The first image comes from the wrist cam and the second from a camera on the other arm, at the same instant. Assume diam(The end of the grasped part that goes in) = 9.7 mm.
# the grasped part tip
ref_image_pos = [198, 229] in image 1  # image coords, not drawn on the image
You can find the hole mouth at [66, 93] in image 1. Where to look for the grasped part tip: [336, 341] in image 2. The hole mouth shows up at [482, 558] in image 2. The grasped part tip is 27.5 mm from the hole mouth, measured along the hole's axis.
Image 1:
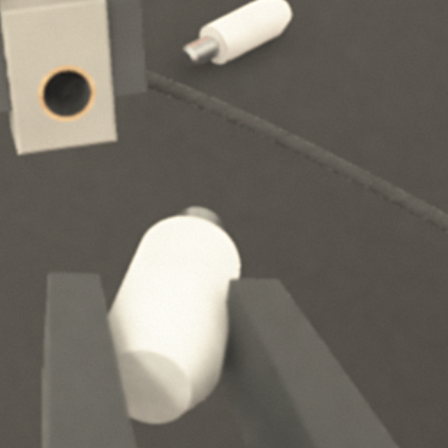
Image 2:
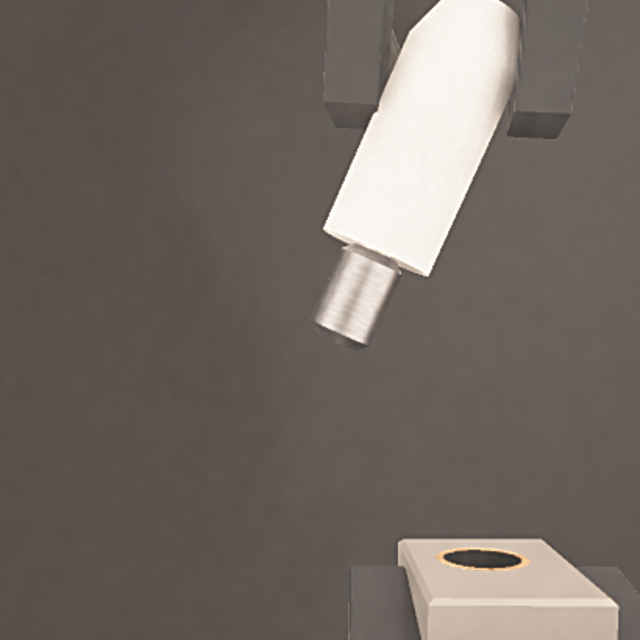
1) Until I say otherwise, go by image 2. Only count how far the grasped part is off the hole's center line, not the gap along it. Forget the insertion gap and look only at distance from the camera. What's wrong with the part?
Too far from the camera.
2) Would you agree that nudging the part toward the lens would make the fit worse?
No
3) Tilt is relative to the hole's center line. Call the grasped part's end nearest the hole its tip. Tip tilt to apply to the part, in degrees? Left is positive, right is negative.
-24°
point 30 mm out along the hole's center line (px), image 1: [93, 142]
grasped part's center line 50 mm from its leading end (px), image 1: [149, 384]
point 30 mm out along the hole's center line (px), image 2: [487, 323]
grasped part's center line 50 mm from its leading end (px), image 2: [482, 12]
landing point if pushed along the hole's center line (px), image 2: [334, 525]
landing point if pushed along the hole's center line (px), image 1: [160, 173]
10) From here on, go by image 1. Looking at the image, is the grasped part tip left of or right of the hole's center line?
right
